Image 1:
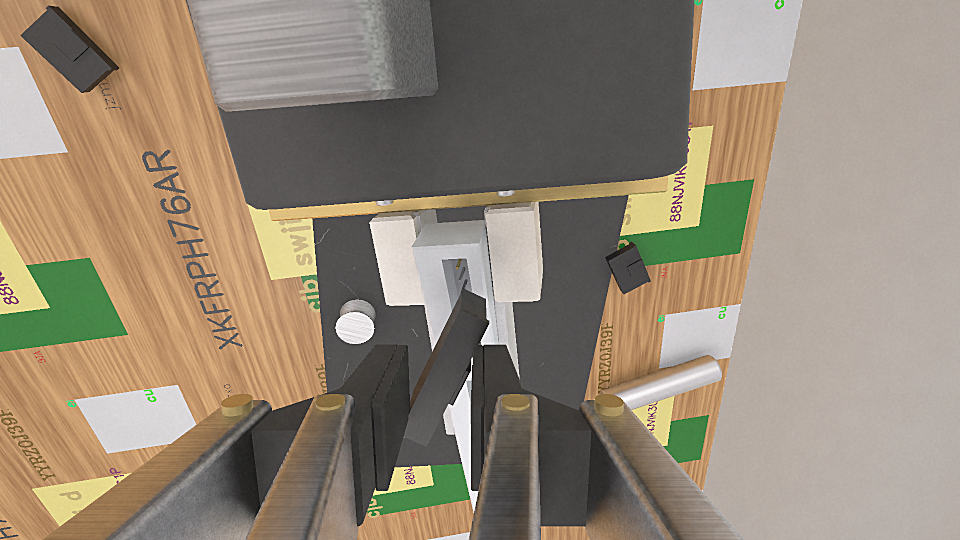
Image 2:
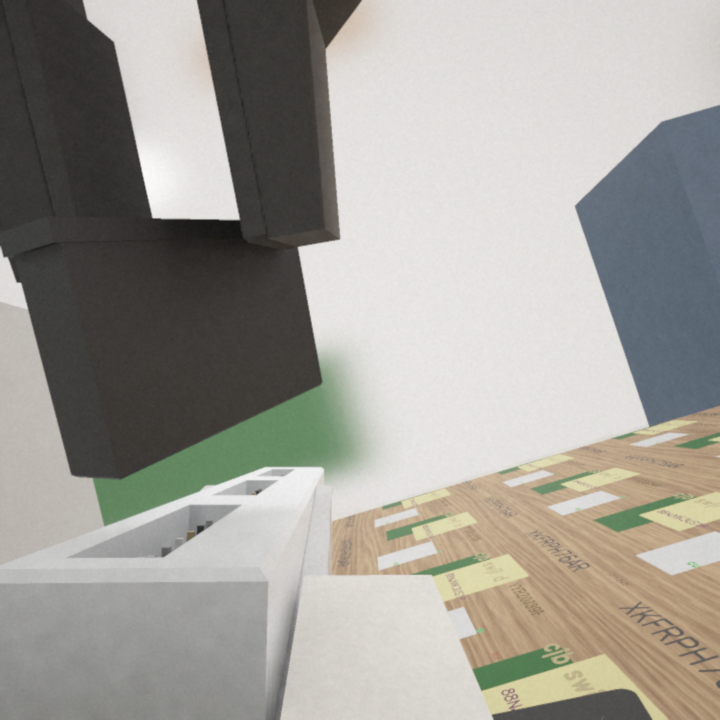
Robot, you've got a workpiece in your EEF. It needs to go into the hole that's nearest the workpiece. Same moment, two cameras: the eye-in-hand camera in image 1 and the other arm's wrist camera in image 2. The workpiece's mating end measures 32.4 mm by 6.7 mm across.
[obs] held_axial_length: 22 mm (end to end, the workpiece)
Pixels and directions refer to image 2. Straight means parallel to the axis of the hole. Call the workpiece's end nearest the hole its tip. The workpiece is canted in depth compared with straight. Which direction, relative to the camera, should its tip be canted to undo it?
Toward the camera
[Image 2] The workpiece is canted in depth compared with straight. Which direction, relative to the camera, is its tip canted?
Away from the camera
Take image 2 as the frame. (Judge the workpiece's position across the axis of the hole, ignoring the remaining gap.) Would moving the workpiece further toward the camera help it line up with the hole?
Yes
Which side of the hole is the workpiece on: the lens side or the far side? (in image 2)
the far side
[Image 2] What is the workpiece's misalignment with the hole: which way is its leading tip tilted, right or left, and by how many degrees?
Right, 14 degrees
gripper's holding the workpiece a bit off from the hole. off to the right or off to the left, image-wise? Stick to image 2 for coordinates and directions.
to the right
